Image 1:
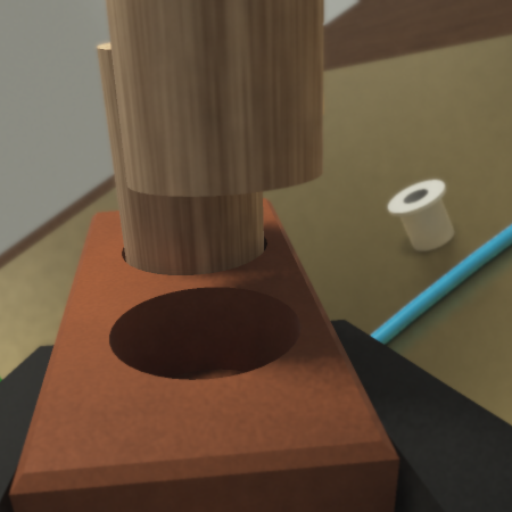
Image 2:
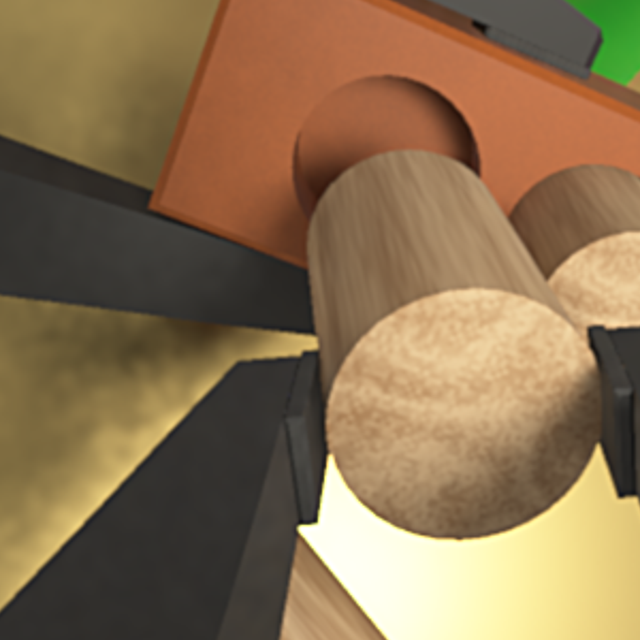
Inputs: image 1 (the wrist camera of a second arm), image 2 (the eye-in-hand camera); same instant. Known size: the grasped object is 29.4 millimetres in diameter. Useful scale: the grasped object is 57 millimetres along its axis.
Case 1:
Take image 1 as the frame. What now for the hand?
Tilt the grasped object's rear end 6° closer to the camera, pivoting on its tip. Move the grasped object 5 mm left and 5 mm closer to the camera. Then push it straight in.
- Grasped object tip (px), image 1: (224, 176)
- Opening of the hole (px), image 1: (204, 327)
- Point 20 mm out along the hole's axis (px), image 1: (195, 207)
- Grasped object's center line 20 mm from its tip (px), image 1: (216, 29)
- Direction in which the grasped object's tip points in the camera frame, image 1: [0.07, 0.91, 0.40]
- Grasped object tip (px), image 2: (407, 248)
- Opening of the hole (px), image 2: (386, 171)
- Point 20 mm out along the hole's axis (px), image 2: (387, 200)
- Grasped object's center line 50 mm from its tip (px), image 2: (457, 391)
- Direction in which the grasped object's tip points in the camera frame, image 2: [-0.15, -0.41, 0.90]
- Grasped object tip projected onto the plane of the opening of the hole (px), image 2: (404, 210)
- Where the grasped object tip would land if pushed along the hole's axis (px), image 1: (231, 310)

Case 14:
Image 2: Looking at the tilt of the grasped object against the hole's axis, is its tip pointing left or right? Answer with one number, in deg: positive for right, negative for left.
-5
